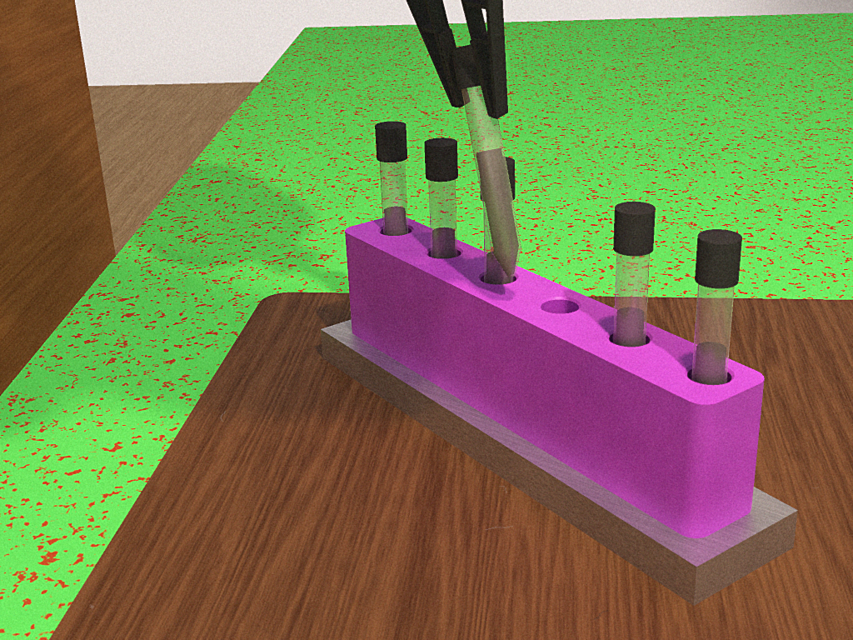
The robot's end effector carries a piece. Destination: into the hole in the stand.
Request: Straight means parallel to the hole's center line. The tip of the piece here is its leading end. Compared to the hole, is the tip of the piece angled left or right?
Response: Right.
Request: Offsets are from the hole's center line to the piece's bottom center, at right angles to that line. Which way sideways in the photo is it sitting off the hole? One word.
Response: left
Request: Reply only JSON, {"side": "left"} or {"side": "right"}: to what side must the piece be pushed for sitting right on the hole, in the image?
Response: {"side": "right"}
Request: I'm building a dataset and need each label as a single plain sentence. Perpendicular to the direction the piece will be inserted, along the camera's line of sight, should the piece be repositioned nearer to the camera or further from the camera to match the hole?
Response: It should be repositioned nearer to the camera.
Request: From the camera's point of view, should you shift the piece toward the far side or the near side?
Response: The near side
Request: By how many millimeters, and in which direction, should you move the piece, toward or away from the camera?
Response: 2 mm toward the camera
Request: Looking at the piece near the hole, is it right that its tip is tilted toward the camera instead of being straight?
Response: Yes
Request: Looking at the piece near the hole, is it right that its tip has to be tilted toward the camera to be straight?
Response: No
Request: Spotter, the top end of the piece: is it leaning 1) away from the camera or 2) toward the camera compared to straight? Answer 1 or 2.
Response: 1
